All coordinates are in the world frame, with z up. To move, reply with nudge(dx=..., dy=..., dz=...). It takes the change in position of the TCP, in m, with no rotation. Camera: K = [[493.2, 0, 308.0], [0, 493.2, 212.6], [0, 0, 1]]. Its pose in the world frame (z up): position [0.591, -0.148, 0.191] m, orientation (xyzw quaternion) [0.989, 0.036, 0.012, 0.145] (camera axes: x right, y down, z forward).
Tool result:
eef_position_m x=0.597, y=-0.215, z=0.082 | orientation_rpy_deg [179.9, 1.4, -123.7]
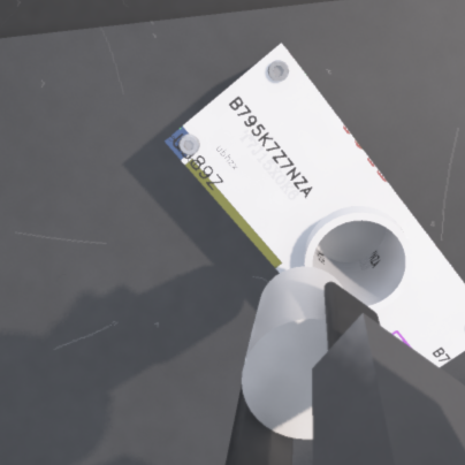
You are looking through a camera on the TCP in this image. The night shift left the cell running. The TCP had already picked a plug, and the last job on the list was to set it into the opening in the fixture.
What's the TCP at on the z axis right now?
0.082 m
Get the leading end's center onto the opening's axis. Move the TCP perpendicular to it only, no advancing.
nudge(dx=0.017, dy=0.011, dz=0.000)
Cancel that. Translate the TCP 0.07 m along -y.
nudge(dx=0.000, dy=-0.070, dz=0.000)
